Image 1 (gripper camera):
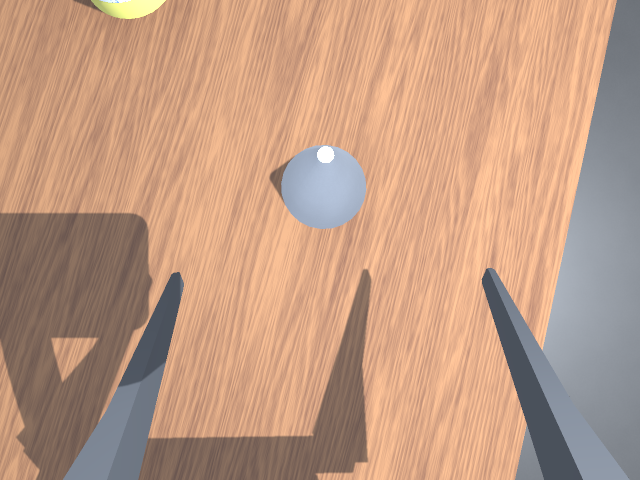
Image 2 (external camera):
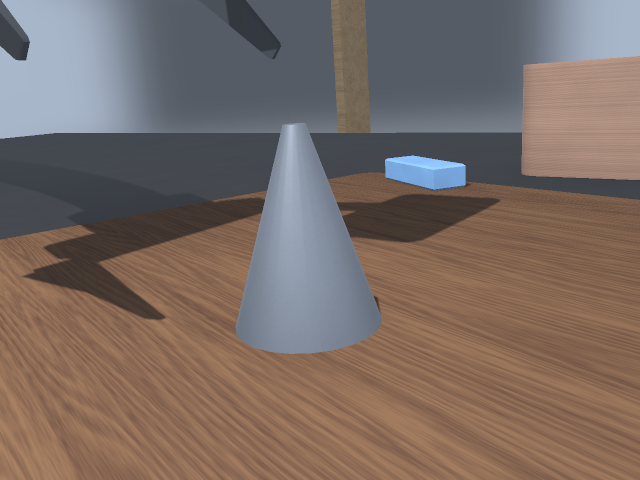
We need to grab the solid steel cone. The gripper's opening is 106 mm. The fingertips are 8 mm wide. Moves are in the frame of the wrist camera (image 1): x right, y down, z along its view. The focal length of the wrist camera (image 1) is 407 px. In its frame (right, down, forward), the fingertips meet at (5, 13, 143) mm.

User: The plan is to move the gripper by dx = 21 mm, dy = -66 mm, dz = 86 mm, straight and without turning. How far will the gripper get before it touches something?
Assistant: All the way

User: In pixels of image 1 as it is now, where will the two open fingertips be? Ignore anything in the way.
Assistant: (271, 146) and (459, 144)
